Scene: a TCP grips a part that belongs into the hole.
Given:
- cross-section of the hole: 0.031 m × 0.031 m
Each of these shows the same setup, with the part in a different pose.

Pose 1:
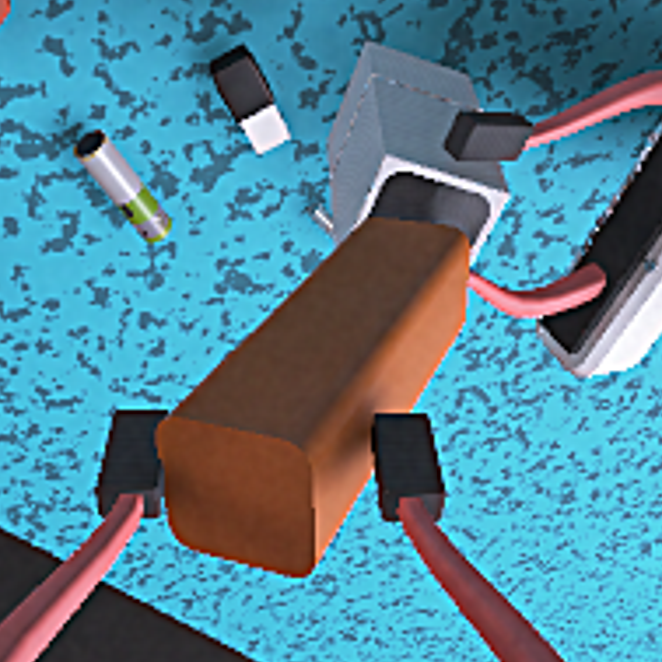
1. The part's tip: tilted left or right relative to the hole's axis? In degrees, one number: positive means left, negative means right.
-21

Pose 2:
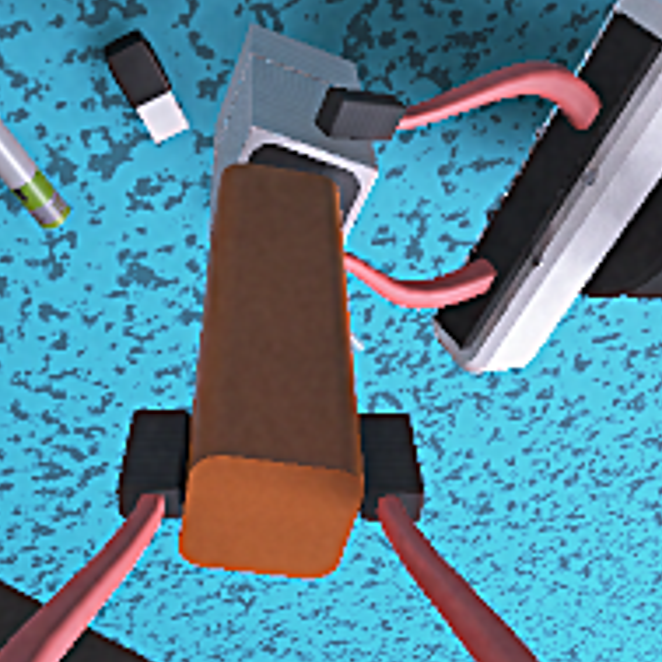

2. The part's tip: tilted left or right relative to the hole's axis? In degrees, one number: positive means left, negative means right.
-2

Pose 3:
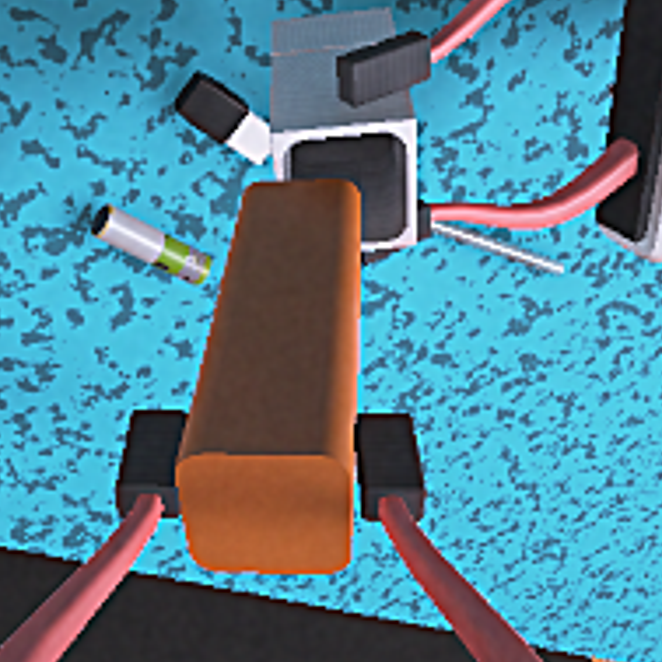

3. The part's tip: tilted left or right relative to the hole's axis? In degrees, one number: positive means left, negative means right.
-4

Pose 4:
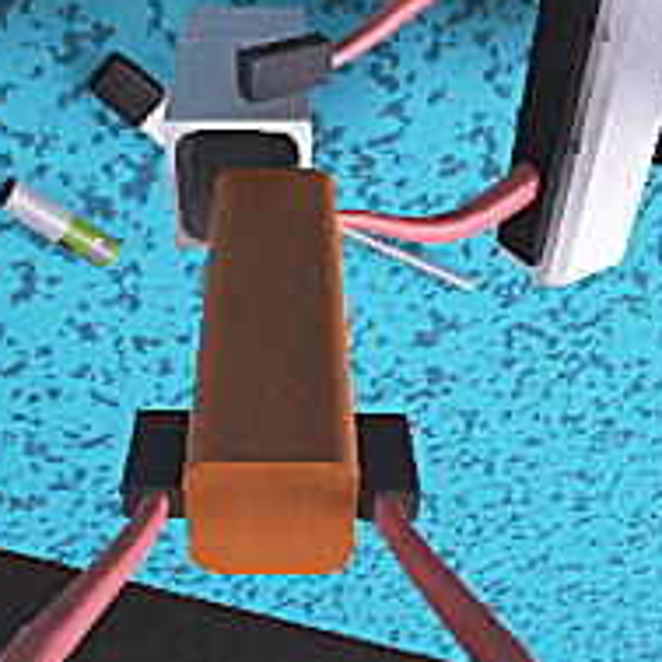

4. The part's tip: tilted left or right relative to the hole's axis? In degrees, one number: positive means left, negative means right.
0

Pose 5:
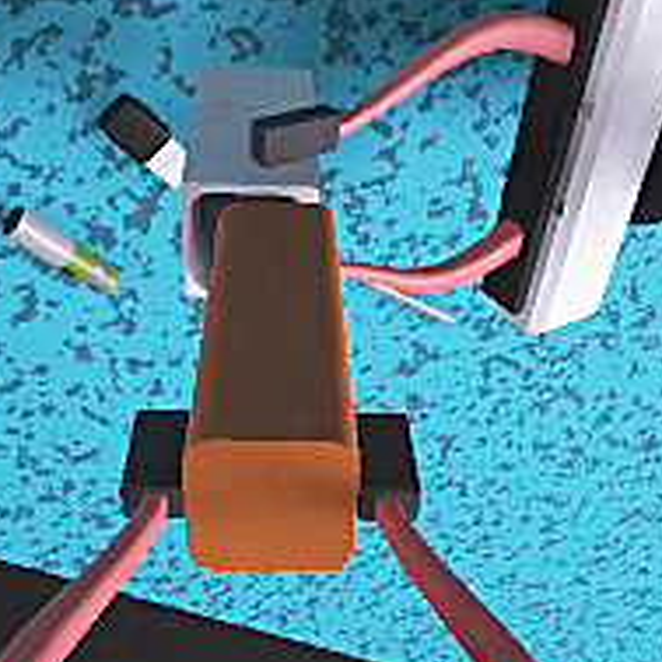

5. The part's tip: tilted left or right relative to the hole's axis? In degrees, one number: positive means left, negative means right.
-1

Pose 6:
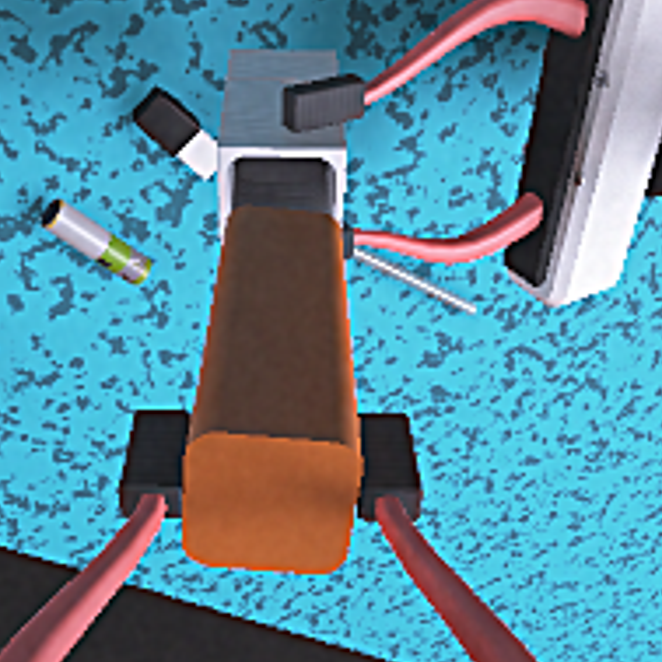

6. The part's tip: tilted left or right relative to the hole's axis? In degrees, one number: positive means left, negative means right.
-1

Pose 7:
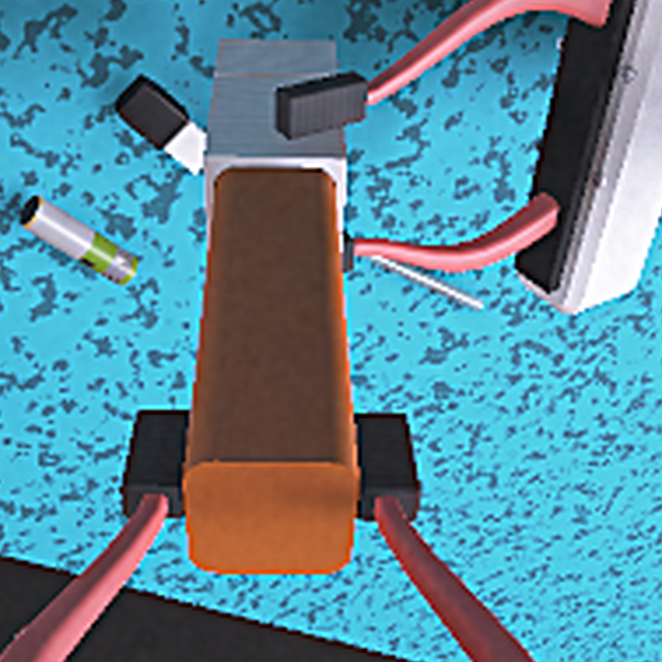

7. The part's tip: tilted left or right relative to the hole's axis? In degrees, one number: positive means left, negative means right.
0

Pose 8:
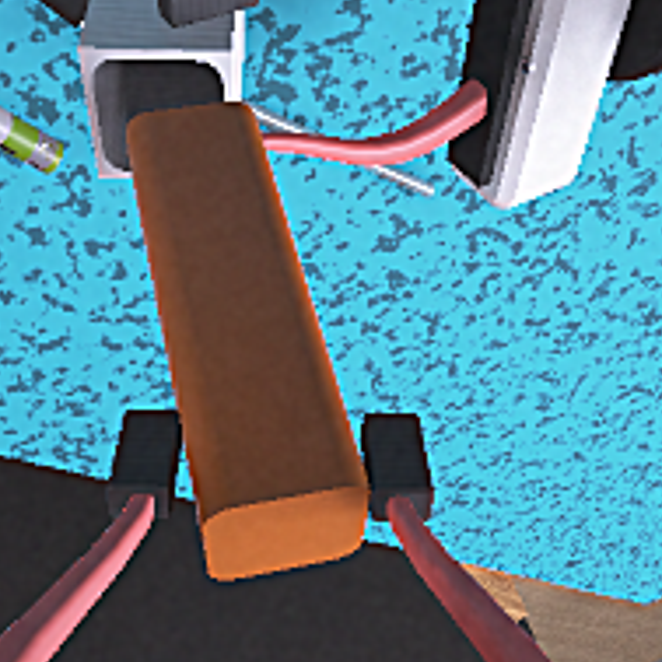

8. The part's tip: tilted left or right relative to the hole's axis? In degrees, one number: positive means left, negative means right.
14
